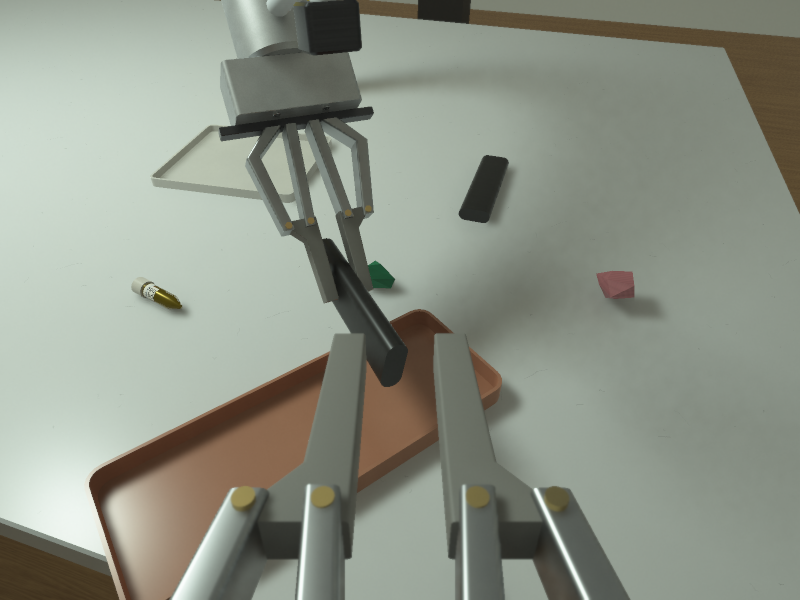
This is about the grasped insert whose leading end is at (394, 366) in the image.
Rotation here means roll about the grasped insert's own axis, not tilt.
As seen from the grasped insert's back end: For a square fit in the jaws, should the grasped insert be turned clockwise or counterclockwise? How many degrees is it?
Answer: 10° clockwise

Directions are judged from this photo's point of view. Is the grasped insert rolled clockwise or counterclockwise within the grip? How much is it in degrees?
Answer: 10° clockwise

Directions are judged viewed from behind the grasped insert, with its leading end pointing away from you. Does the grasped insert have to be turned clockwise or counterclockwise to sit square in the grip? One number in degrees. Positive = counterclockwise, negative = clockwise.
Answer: -10
